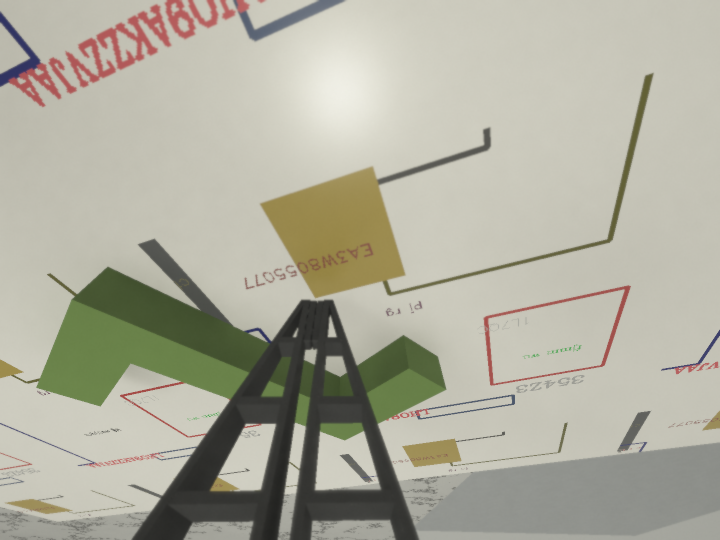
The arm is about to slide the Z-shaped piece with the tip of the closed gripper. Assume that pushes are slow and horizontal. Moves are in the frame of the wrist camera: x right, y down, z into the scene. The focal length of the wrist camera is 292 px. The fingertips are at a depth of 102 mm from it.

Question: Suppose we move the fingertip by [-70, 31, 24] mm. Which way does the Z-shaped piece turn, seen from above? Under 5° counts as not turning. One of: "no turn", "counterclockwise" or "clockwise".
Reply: counterclockwise

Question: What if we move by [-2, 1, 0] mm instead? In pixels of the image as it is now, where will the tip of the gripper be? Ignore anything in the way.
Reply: [312, 306]

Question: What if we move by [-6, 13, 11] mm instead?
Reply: [307, 335]
